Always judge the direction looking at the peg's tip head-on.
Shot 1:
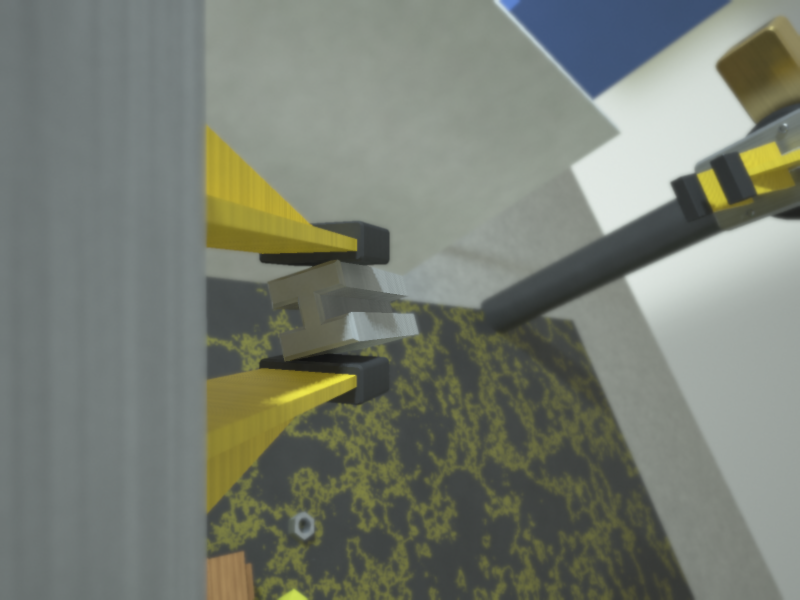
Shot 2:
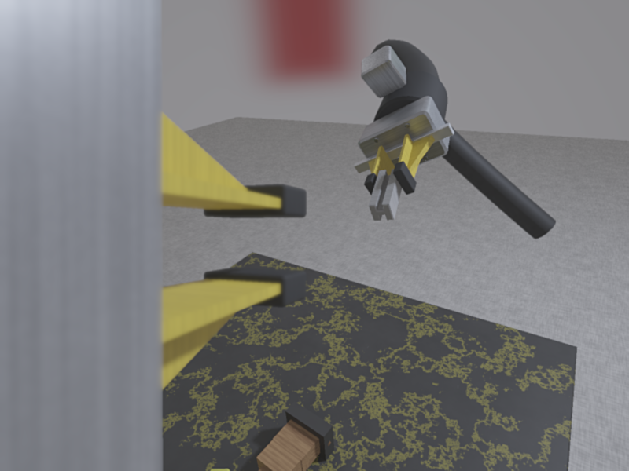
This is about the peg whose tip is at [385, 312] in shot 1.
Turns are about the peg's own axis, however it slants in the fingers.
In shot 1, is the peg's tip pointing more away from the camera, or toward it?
Away
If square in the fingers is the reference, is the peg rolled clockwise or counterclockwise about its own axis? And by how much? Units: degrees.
Clockwise, 16°
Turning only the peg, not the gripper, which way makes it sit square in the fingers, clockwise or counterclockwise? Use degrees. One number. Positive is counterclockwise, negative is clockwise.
16
